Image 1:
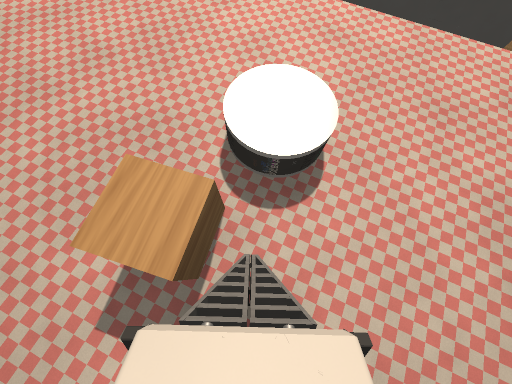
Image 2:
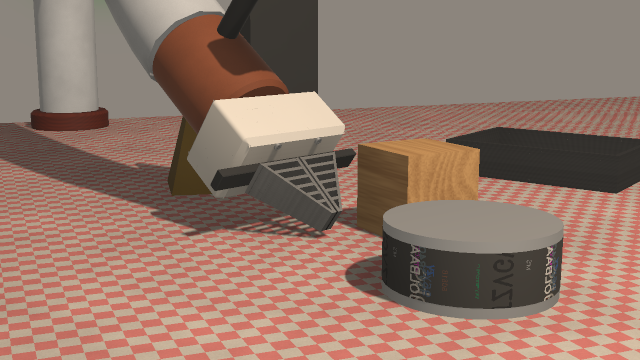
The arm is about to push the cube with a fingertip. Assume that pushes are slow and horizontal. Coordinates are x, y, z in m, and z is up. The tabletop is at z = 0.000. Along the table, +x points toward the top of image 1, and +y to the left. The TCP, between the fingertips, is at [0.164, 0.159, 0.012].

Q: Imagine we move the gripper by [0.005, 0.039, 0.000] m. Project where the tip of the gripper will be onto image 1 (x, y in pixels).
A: [191, 254]

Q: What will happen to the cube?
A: It slides, and turns clockwise by about 25° (seen from above).
